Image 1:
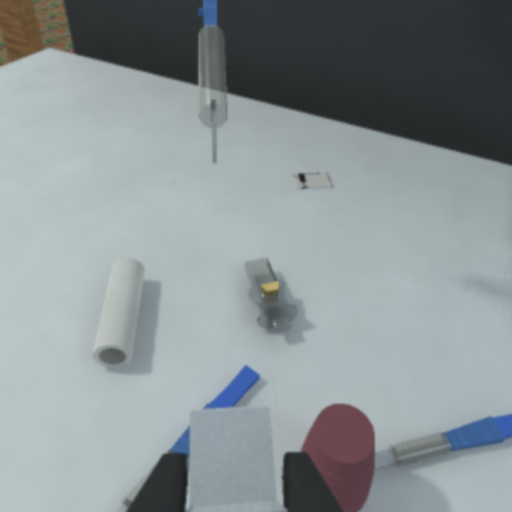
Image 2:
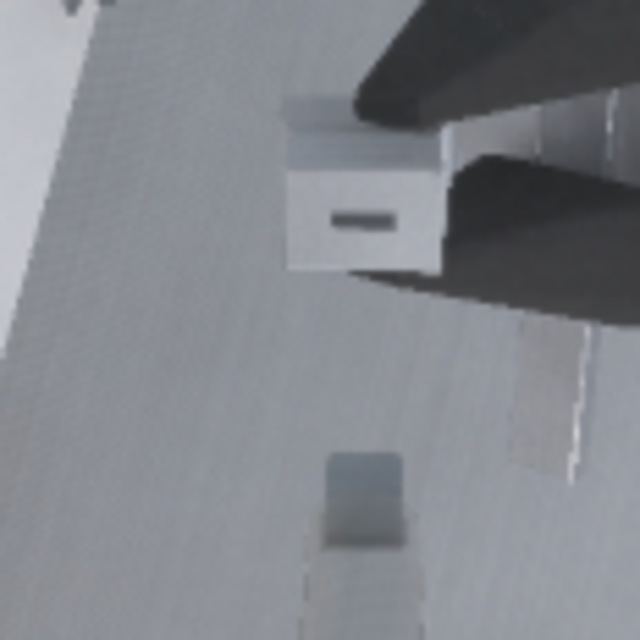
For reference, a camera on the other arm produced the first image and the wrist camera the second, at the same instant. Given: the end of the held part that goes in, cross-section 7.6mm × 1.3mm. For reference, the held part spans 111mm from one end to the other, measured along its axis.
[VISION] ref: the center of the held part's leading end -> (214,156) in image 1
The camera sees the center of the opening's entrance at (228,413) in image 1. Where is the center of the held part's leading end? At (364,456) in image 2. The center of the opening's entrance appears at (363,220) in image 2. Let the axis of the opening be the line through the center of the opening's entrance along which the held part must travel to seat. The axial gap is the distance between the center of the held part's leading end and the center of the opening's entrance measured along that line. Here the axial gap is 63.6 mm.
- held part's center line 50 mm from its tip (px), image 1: (211,28)
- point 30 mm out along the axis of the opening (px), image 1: (223,275)
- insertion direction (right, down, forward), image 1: [0.07, 0.87, -0.50]
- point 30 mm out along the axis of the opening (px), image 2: (361,311)
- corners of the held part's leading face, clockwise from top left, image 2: (333,451), (395,451), (395,461), (333,460)
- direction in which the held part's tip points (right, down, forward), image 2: [-0.02, -0.44, 0.90]
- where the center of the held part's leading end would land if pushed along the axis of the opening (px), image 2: (367,229)
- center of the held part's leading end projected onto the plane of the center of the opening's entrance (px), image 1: (222,413)
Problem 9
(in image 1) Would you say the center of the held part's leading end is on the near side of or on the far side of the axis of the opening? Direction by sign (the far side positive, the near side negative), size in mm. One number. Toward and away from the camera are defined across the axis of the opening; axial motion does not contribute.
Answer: -1
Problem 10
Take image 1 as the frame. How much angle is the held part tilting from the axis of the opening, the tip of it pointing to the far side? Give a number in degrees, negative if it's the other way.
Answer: 0
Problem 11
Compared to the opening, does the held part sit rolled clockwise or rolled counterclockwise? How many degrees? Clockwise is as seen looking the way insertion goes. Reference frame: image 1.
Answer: 0 degrees
